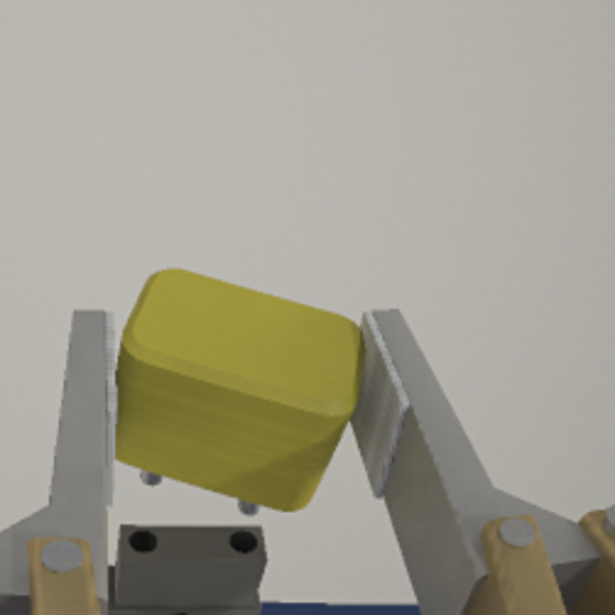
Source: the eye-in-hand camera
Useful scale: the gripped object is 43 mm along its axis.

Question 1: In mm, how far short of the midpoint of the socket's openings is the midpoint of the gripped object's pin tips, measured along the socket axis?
8.6 mm
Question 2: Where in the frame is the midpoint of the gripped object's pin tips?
(199,493)
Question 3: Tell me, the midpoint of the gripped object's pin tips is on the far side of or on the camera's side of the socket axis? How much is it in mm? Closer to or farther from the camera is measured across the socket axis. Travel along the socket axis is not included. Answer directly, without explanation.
5.1 mm to the far side
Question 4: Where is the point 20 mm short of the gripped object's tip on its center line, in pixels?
(221,427)
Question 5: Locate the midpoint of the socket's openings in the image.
(193,542)
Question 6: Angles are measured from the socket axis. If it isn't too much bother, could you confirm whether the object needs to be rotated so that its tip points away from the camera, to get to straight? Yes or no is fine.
No
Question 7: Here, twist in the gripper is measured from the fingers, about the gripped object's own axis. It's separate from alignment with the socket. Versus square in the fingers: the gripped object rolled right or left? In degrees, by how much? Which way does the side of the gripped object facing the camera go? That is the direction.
19° left
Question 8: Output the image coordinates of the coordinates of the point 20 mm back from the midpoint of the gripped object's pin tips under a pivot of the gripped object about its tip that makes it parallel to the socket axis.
(213,419)
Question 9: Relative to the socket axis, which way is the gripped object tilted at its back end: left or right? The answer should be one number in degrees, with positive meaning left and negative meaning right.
-4
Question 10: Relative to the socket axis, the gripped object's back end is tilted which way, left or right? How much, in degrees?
4° right
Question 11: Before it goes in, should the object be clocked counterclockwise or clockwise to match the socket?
counterclockwise
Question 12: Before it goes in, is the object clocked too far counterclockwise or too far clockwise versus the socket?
clockwise
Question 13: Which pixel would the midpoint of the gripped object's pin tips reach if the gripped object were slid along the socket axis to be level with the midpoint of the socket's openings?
(193,521)
